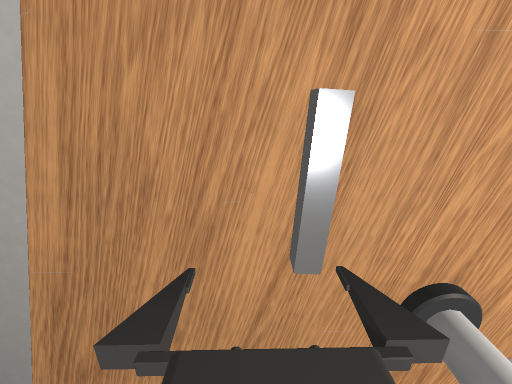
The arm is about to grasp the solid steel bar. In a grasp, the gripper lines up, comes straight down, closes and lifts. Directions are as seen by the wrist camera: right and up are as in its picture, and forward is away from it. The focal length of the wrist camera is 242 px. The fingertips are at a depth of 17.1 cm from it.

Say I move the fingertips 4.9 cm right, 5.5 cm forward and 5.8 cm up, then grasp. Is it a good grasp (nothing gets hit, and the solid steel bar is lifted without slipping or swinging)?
Yes
